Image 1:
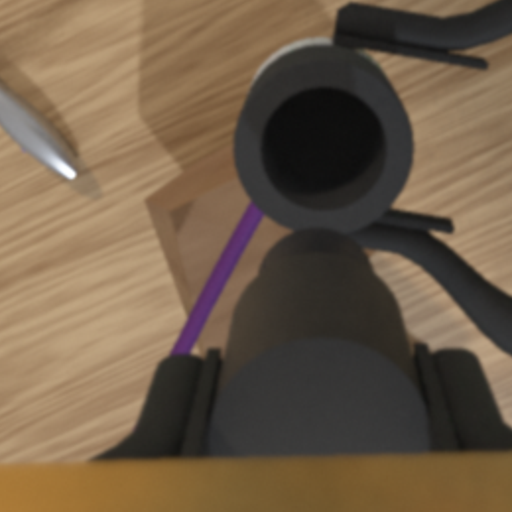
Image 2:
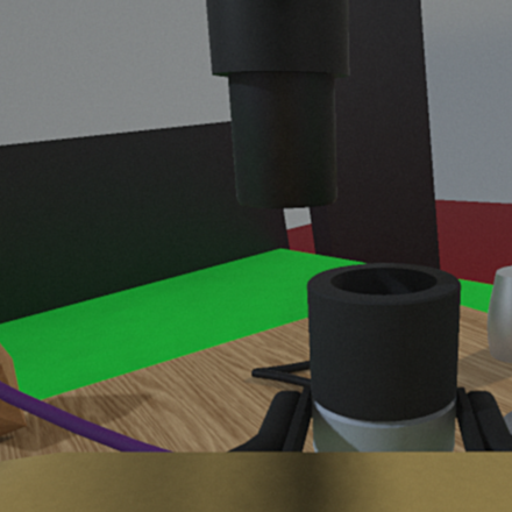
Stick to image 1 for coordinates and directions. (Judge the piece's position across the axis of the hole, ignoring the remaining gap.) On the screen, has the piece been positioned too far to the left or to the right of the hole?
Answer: It has been positioned too far to the left.
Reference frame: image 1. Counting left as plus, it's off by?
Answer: 1.2 mm
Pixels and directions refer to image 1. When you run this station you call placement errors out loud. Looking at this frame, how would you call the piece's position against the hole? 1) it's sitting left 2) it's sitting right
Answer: 1
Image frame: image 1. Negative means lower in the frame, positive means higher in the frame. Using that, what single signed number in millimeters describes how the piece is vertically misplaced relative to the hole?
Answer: -16.4 mm
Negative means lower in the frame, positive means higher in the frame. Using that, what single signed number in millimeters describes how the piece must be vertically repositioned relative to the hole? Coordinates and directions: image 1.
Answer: +16.4 mm
